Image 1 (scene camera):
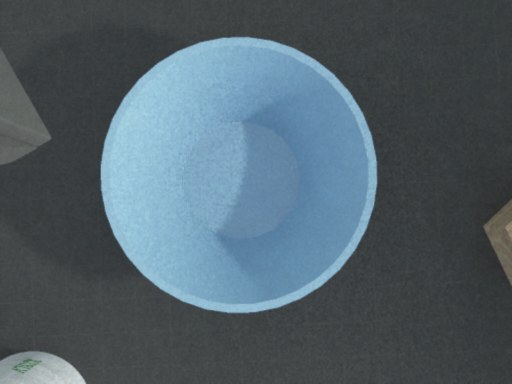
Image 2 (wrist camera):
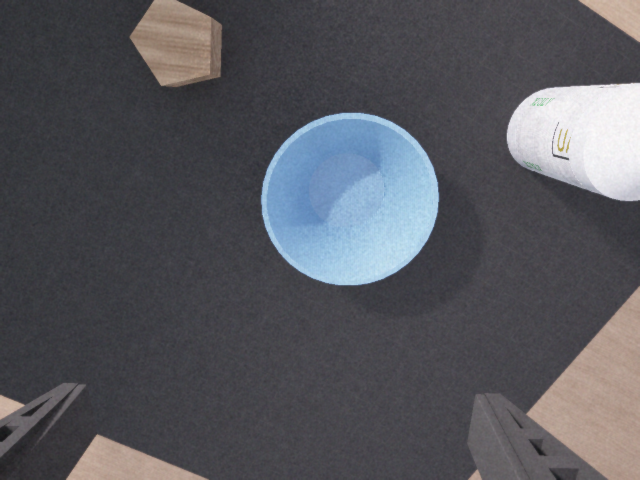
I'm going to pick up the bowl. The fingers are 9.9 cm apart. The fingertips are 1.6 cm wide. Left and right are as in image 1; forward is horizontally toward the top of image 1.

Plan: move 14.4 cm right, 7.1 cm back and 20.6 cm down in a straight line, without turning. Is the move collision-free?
Yes
